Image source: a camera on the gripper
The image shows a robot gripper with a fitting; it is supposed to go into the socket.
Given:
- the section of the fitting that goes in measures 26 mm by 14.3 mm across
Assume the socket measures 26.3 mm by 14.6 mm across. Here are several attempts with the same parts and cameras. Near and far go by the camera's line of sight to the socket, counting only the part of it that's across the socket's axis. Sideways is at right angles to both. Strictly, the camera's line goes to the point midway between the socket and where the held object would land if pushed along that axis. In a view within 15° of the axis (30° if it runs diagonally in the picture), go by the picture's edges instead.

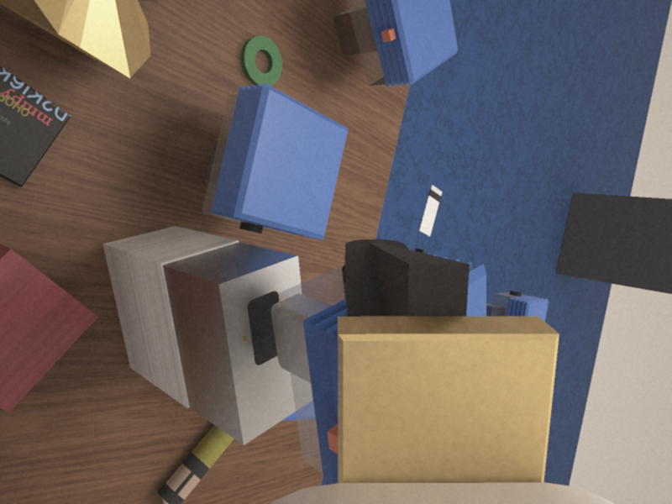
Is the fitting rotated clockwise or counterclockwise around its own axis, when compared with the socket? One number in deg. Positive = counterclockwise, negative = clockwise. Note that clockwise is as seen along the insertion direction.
2
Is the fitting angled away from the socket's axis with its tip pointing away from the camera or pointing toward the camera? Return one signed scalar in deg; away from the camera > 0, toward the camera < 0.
2
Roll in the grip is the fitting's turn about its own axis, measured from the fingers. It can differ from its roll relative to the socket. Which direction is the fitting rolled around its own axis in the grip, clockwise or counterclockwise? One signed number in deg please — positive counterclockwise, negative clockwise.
8
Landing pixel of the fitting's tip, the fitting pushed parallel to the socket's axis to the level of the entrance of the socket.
[275, 324]

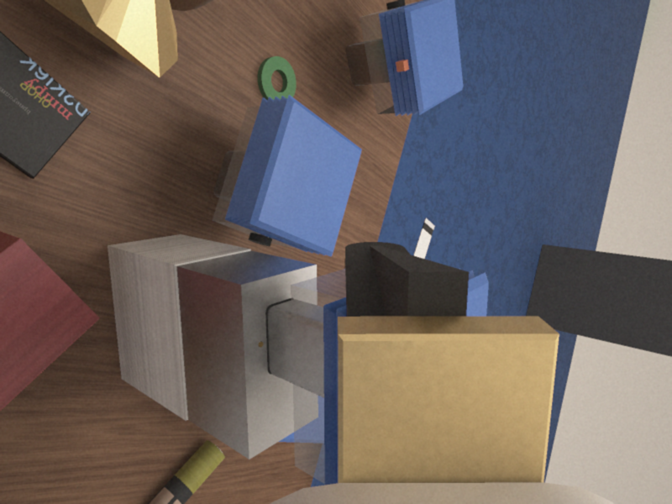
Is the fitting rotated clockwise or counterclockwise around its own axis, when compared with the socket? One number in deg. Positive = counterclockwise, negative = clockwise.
0
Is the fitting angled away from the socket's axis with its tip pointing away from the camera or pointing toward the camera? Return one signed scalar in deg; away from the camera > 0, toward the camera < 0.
0
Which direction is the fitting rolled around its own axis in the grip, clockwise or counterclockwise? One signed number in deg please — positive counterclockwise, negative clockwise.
0
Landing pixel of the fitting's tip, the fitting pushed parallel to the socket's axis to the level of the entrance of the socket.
[281, 335]

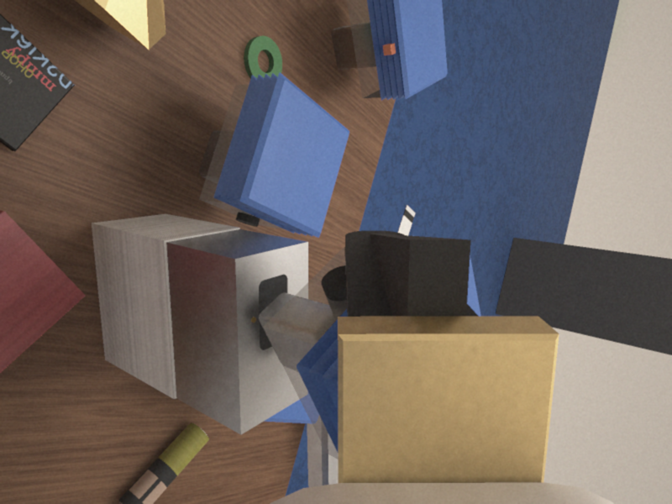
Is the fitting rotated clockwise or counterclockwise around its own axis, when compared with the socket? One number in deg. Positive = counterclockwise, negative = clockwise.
26
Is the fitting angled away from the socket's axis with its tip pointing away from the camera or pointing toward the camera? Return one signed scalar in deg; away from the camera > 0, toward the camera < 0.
3
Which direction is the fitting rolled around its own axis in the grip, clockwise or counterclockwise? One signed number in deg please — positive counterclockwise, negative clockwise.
26
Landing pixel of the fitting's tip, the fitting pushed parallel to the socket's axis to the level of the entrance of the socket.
[274, 326]

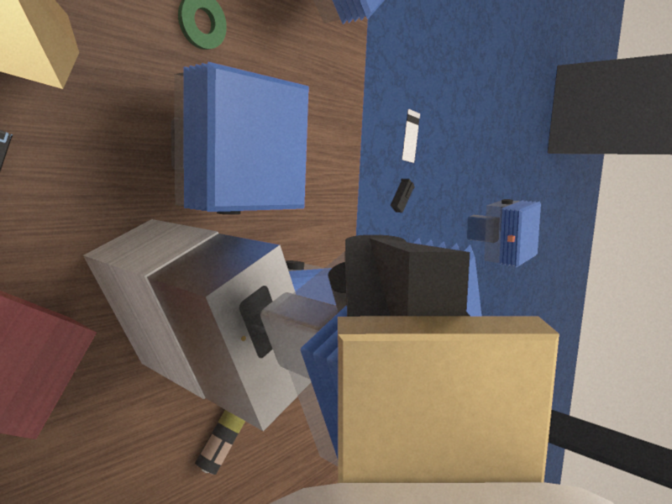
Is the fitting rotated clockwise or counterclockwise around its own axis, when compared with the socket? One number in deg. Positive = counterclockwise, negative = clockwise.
0
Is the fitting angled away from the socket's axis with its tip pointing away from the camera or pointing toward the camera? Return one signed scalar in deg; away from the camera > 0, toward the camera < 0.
0
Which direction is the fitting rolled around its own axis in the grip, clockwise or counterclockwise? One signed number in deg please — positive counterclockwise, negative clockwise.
20
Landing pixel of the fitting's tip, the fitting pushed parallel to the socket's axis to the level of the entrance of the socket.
[262, 322]

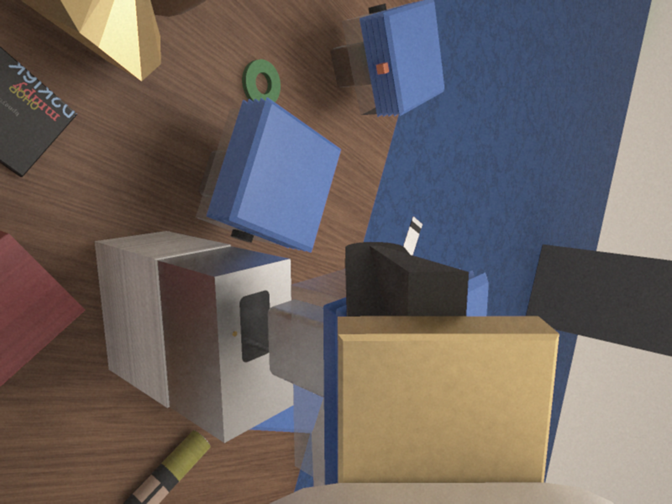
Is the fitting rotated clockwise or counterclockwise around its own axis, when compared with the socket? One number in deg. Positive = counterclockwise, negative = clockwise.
0
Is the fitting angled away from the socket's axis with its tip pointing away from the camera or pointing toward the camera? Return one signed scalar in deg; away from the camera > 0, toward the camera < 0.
0
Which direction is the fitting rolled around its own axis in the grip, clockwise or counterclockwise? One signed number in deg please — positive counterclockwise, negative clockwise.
0
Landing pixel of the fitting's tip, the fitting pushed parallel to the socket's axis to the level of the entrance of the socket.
[255, 326]

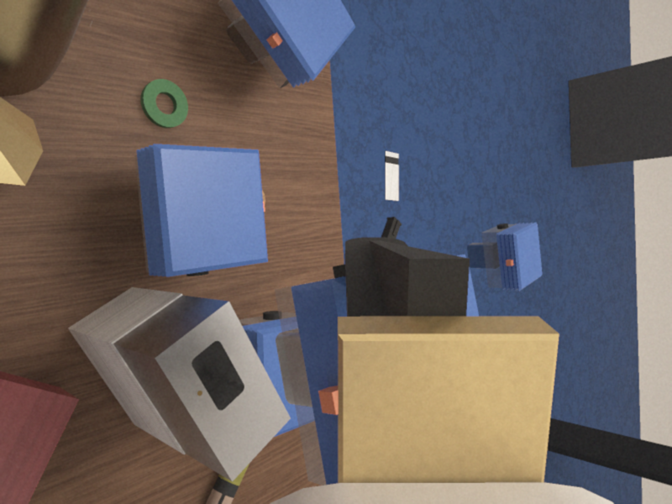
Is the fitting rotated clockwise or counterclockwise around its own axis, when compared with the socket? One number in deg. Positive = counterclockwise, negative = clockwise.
-25
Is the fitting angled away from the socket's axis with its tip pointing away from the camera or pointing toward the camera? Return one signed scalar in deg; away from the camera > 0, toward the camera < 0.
8
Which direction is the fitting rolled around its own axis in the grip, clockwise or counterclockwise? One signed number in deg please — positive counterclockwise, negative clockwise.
-2
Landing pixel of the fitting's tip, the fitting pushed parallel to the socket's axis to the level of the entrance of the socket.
[245, 352]

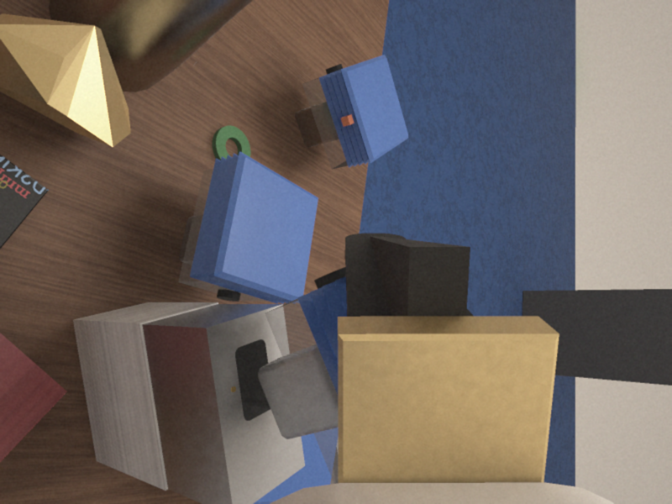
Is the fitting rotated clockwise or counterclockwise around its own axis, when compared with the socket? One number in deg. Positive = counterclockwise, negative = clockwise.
2
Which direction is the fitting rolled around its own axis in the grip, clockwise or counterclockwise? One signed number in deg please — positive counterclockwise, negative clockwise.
-3
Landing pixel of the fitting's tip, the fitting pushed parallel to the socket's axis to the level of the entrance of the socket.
[266, 395]

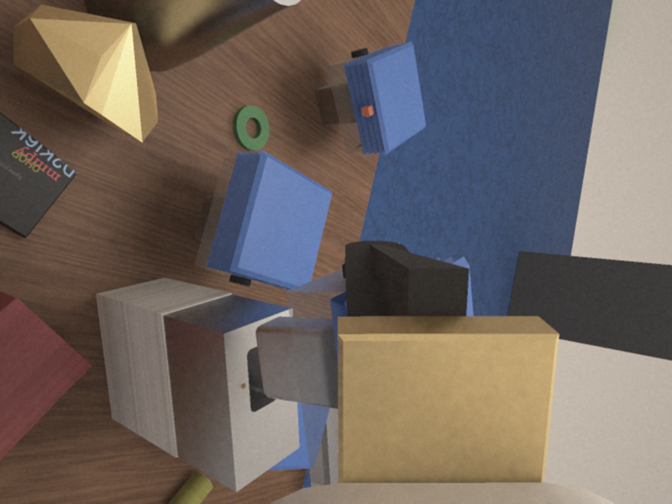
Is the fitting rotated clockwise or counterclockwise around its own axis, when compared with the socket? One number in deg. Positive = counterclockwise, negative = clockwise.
0
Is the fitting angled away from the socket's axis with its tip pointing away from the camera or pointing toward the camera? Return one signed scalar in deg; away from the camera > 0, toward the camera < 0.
-3
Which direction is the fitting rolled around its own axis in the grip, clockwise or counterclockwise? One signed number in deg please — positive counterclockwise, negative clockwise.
-1
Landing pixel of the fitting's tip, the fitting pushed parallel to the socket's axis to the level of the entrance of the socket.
[240, 345]
